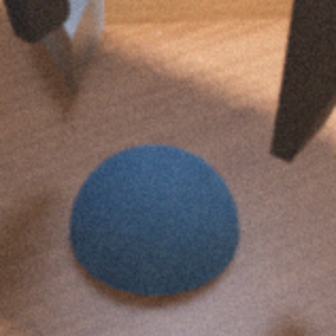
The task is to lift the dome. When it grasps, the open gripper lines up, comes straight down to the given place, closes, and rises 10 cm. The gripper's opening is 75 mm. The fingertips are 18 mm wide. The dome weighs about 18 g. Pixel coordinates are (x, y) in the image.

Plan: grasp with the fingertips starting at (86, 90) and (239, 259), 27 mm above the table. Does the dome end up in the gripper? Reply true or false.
false
